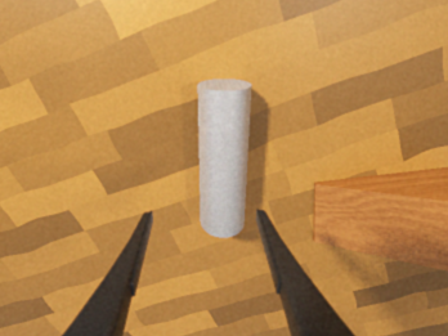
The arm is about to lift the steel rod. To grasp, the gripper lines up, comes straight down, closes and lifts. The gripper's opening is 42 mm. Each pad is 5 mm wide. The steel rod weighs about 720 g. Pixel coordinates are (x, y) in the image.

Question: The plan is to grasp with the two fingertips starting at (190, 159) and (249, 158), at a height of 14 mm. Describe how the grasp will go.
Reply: It's held firmly, and lifts cleanly.
